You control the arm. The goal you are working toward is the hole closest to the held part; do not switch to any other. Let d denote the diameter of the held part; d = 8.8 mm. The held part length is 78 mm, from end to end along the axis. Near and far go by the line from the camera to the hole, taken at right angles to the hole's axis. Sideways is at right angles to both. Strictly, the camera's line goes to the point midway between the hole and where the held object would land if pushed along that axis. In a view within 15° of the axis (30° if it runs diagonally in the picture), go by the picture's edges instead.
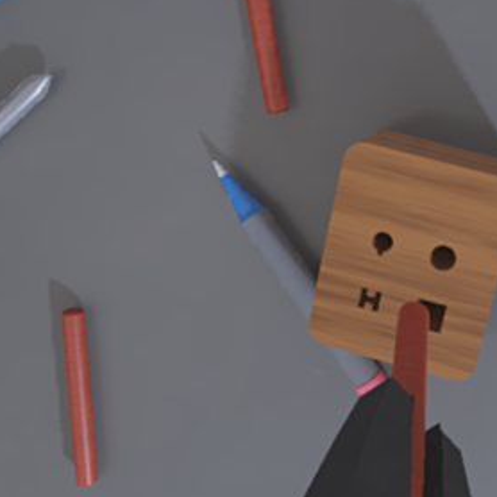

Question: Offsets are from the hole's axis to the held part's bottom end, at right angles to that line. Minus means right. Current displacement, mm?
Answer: 1.0 mm
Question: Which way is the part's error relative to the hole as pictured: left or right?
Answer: Left
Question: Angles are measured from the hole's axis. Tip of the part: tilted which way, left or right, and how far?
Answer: 10.5° to the left
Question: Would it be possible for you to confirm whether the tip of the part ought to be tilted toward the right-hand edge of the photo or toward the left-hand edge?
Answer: It ought to be tilted toward the right-hand edge.
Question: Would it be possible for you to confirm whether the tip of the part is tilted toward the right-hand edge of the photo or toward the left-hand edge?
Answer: It is tilted toward the left-hand edge.
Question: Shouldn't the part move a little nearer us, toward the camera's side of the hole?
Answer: Yes
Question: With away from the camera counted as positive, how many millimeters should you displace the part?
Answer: -4.5 mm
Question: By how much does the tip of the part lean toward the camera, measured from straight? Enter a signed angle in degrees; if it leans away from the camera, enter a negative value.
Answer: 5.5°
